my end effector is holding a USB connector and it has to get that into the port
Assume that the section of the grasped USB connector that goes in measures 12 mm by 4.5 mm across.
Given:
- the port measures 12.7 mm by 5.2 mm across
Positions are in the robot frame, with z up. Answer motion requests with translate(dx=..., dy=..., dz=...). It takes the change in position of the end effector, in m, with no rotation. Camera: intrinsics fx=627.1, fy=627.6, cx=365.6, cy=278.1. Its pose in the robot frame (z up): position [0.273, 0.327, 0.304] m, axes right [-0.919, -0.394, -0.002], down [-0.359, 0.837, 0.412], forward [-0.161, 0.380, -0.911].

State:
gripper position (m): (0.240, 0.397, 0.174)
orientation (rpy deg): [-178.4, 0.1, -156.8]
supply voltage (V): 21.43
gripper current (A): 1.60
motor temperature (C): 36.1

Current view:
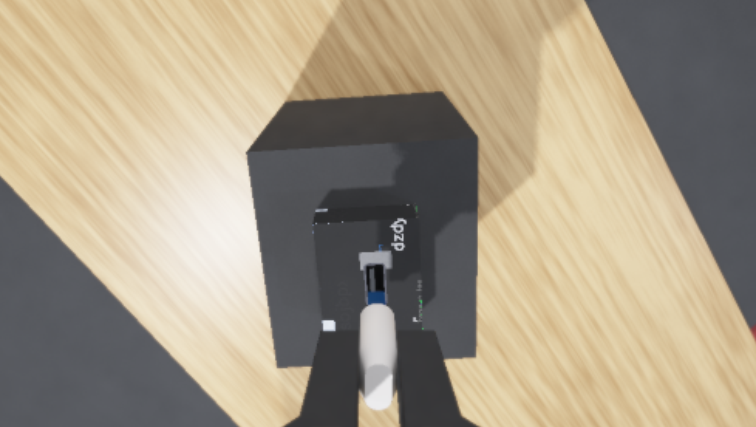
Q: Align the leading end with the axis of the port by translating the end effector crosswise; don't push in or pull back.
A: translate(dx=0.000, dy=0.000, dz=0.000)
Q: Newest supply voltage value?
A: 21.43 V
